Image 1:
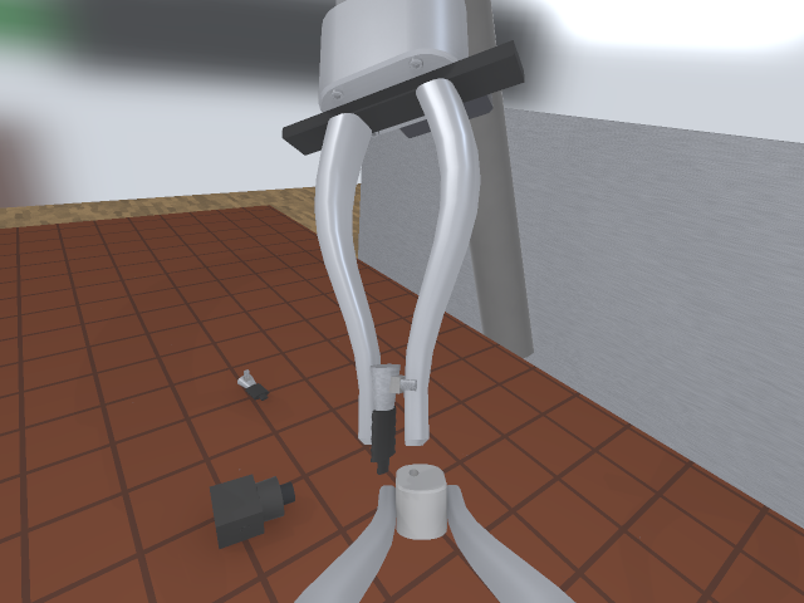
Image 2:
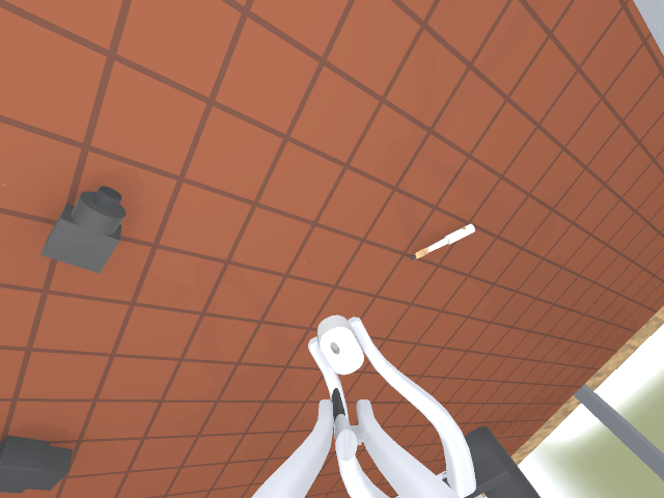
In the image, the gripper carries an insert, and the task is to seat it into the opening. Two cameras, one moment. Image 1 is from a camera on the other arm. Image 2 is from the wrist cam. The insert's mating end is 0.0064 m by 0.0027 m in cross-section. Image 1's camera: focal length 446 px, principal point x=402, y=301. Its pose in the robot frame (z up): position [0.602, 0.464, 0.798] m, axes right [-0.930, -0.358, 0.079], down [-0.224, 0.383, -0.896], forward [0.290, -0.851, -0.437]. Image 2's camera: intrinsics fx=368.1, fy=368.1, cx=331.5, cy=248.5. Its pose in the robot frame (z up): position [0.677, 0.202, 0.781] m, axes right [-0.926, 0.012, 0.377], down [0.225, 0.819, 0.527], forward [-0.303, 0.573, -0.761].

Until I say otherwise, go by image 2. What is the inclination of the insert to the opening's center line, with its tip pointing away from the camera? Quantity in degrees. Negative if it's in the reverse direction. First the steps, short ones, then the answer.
If it were straight, the insert would be seen about 34° from end-on
It's seen about 32° from end-on
Its back end leans 34 - 32 = 2° nearer to the camera, so its tip points further from the camera
So: 2

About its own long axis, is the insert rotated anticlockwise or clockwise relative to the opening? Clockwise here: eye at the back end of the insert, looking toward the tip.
Clockwise

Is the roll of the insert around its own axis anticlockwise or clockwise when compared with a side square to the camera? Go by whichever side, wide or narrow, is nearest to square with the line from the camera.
Clockwise

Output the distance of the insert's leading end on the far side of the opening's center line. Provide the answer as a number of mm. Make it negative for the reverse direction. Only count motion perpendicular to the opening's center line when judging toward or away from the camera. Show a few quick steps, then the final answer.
Image 2: tip at x=334, y=396, opening at x=335, y=348
Image 1: tip at x=383, y=471, opening at x=413, y=472
Let g be the gap along the axis, d the offset away from image 2's camera, and s the offset to the right in image 2
s ≈ -5.6 mm
In image 2 it looks 21.6 mm out along the axis: 0.47 g + 0.88 d + 0.03 s = 21.6
In image 1 it looks 0.2 mm out along the axis: 0.94 g - 0.34 d - 0.08 s = 0.2
Solving: g = 7.3 mm, d = 20.8 mm
So: 20.8

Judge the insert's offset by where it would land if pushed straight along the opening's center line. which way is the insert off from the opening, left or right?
left

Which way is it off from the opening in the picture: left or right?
Left
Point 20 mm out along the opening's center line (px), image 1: x=413, y=418
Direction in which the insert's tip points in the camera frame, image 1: [-0.02, 1.00, -0.04]
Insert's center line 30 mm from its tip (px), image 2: x=344, y=437
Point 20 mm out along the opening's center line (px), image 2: x=340, y=369
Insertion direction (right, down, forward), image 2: [-0.12, -0.20, 0.97]
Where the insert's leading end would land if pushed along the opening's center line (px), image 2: x=332, y=387
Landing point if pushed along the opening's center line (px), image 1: x=383, y=494

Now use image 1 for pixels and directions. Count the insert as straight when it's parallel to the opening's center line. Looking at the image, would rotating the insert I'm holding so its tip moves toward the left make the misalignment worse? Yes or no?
Yes

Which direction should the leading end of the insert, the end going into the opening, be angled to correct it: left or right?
right
